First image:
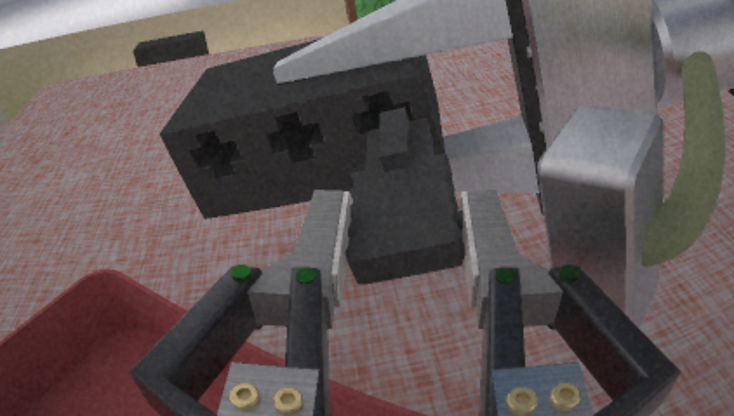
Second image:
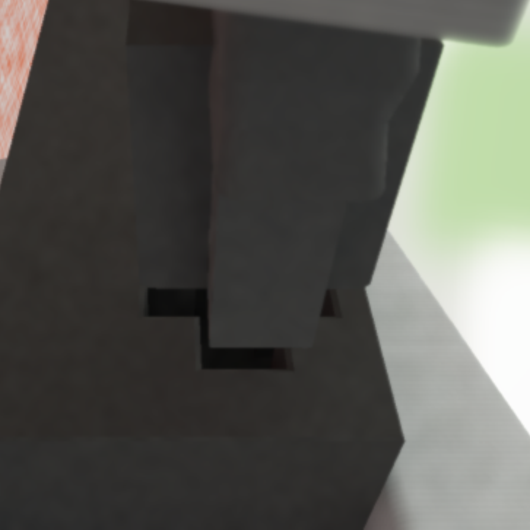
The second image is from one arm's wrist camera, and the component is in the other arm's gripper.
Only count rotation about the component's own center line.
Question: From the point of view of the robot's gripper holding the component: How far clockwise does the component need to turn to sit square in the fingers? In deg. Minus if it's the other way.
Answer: 14
